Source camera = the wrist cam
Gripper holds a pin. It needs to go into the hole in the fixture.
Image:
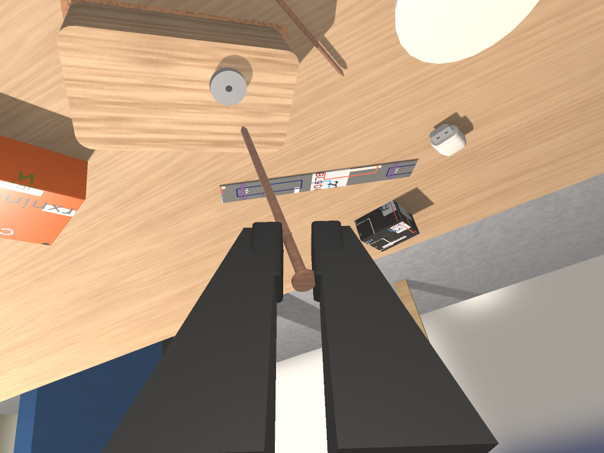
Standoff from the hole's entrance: 31 mm
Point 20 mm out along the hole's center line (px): [237, 112]
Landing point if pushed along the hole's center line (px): [228, 87]
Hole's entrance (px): [228, 88]
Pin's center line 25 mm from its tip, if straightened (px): [257, 167]
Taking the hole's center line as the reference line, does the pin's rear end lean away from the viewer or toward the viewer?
Toward
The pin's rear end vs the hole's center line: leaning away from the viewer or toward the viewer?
Toward
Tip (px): [242, 126]
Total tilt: 7 degrees
